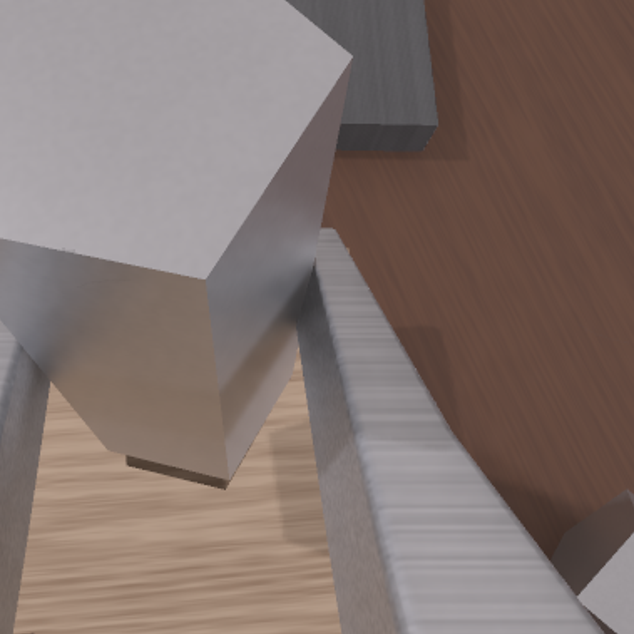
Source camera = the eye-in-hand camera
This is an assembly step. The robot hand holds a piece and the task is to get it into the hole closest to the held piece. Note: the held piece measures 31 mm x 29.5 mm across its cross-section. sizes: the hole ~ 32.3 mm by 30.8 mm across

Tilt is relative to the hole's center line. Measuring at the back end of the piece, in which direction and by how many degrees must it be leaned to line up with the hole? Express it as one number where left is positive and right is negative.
-6°

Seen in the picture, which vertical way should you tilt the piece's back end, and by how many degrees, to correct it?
Down, 3°

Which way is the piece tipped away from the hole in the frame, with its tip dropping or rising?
dropping

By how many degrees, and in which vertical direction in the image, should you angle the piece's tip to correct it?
3° up

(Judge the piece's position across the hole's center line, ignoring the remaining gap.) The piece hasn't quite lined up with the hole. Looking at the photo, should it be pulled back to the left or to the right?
It should be pulled back to the right.

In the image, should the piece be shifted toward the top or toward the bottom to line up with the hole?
Toward the top
